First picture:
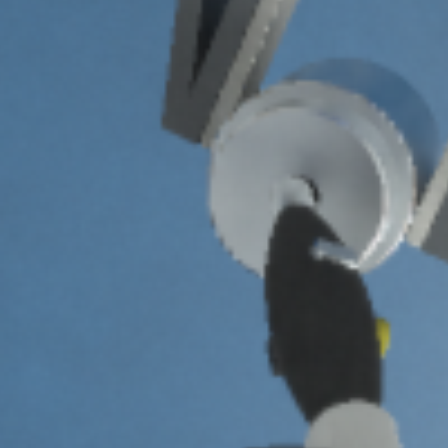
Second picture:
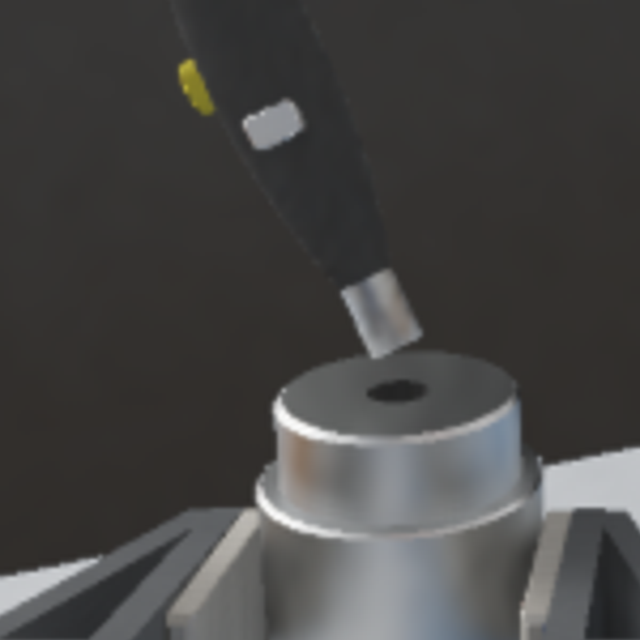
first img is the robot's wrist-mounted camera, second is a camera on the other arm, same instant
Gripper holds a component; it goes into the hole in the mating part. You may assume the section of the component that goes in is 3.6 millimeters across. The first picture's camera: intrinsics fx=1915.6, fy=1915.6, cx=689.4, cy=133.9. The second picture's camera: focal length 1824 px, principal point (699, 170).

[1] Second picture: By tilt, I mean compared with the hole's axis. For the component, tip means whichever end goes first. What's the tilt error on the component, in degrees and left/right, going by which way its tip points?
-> 22.5° right
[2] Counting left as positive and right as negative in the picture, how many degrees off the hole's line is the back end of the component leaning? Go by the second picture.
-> 22.5°
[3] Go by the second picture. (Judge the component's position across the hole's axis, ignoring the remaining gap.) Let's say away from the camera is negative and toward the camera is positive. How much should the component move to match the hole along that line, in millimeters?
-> -1.2 mm
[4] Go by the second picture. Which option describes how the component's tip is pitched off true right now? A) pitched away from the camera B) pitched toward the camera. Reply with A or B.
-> B
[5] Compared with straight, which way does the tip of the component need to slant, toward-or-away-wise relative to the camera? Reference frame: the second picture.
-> Away from the camera
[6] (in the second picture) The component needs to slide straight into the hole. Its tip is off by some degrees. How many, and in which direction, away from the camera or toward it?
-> 14.4 degrees, toward the camera.
